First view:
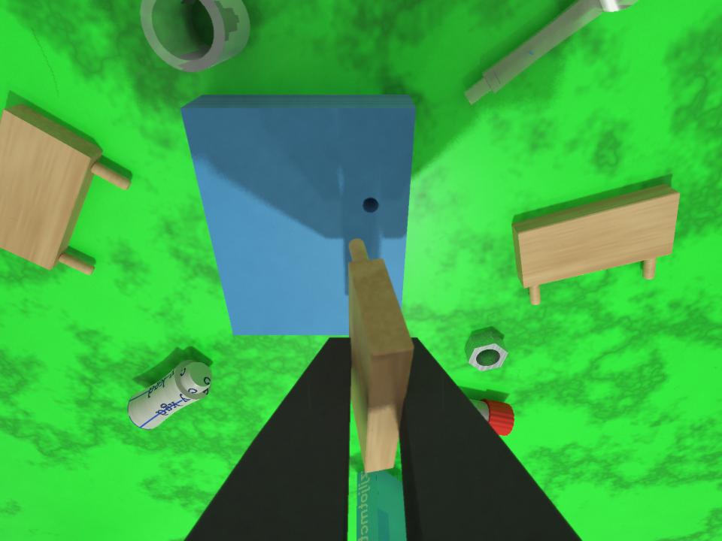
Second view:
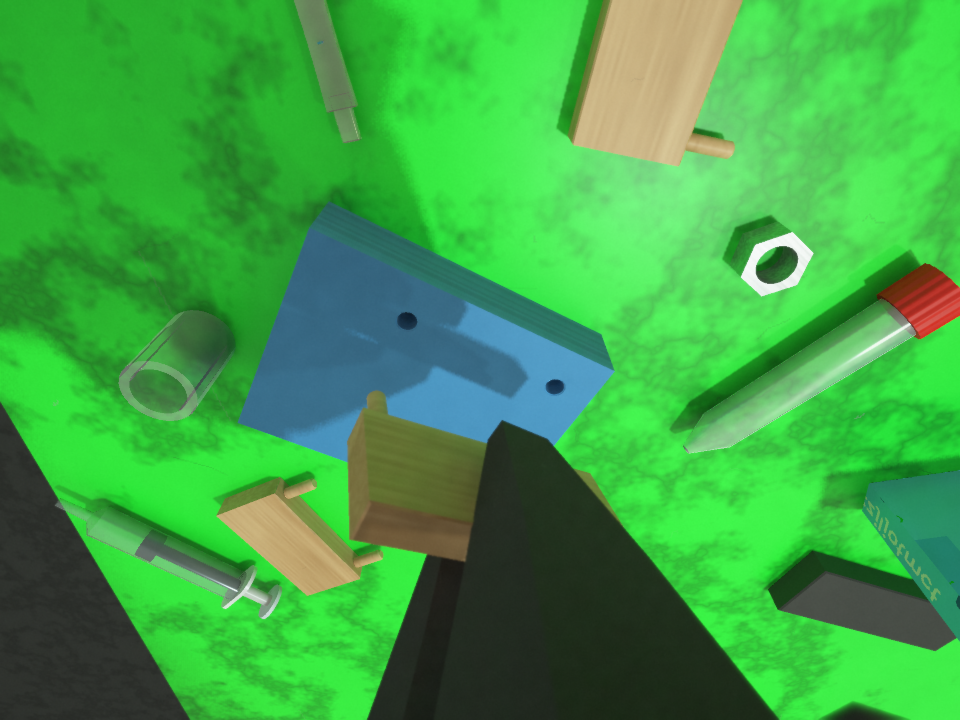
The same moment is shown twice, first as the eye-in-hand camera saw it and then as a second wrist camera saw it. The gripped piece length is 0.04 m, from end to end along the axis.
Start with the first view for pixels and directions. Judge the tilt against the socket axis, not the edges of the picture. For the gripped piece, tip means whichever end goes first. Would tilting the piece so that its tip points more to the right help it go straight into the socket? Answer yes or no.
yes
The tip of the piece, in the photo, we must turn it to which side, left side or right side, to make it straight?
right
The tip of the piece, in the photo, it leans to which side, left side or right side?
left
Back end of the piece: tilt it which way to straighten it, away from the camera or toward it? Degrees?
Toward the camera, 9°
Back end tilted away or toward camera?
away
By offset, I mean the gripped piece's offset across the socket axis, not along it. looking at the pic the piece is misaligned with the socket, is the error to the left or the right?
to the left
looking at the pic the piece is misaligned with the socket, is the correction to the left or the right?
to the right
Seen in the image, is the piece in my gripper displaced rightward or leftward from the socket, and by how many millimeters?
Leftward, 4.8 mm
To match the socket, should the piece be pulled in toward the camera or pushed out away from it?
Pushed out
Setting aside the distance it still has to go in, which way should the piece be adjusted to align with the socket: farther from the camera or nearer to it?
Farther
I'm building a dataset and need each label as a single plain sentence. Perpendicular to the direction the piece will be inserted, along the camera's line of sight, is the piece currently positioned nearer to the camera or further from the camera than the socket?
It is positioned nearer to the camera.
